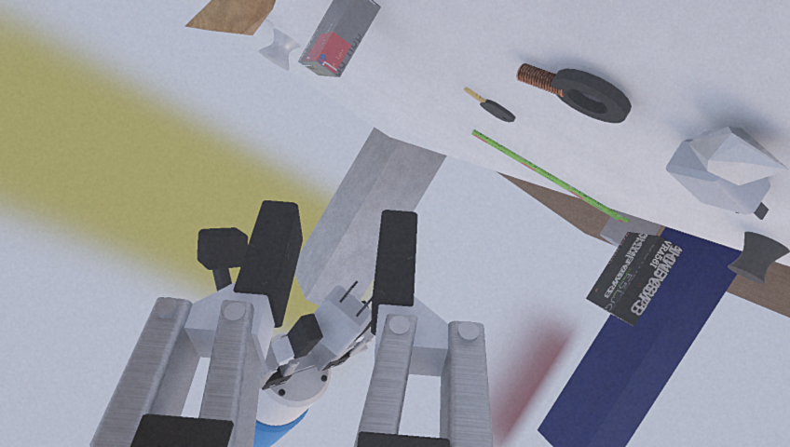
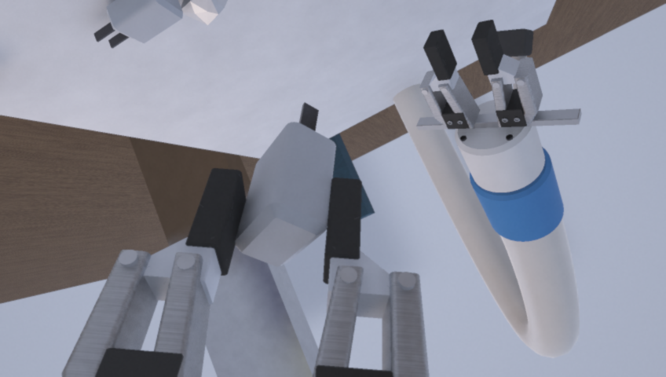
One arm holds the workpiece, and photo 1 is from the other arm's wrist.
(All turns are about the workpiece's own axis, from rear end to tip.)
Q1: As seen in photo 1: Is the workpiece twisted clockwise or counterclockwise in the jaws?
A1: Counterclockwise
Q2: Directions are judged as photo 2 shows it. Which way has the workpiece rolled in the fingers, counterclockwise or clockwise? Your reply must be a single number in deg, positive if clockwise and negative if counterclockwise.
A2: 31
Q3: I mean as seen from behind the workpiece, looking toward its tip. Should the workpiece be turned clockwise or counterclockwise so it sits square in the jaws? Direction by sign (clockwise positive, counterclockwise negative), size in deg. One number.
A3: -31
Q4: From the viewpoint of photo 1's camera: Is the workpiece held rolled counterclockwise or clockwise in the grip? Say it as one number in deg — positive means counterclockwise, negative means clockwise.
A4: 31
